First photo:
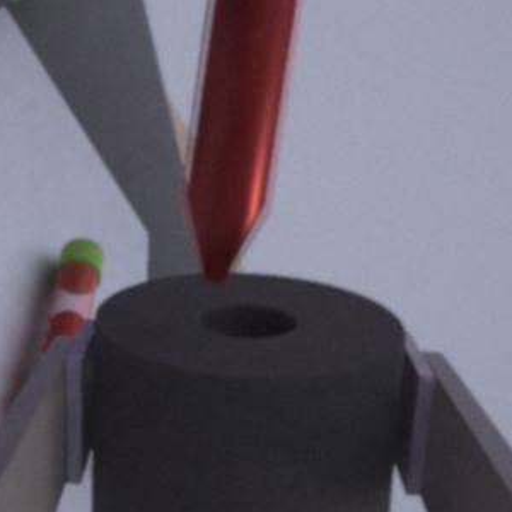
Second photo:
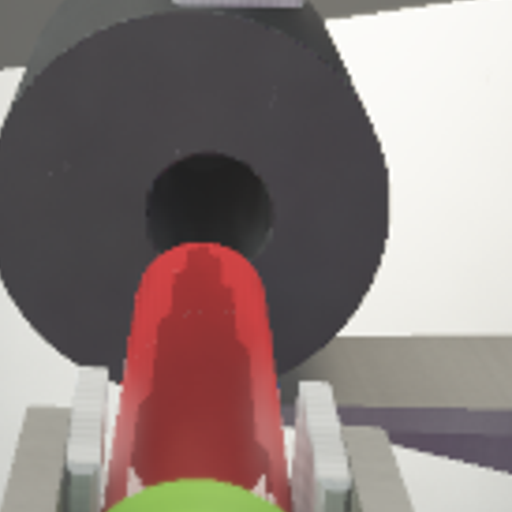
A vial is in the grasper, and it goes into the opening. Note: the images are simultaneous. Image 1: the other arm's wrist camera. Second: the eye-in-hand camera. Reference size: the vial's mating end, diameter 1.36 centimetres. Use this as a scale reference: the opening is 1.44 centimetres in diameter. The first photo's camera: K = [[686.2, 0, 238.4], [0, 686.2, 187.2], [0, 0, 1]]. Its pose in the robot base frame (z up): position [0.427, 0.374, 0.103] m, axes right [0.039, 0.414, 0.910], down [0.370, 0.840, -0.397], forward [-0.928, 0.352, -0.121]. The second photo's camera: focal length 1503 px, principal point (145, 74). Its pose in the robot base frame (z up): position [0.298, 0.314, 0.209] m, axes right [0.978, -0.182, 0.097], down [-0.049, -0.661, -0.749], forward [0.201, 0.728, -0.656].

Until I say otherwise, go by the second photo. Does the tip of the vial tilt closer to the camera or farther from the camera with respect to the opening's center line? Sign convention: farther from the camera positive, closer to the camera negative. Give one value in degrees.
6
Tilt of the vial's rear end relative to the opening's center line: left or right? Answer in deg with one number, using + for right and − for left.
-1
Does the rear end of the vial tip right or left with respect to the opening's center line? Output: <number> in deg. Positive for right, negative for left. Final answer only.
-1
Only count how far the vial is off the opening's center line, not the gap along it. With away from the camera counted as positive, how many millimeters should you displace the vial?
-5 mm
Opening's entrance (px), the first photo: (247, 319)
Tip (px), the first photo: (213, 284)
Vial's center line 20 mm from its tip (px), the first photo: (233, 151)
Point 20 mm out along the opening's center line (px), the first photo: (253, 186)
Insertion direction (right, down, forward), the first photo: [-0.05, 0.99, 0.15]
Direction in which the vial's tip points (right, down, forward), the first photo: [-0.15, 0.98, 0.12]
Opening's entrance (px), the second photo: (209, 215)
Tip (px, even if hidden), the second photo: (201, 274)
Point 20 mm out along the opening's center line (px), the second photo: (213, 280)
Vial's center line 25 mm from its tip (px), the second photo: (200, 345)
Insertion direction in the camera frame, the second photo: [0.02, -0.24, 0.97]
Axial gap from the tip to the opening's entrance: 5 mm
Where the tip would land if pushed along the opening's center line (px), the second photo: (200, 258)
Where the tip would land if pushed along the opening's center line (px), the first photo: (211, 316)
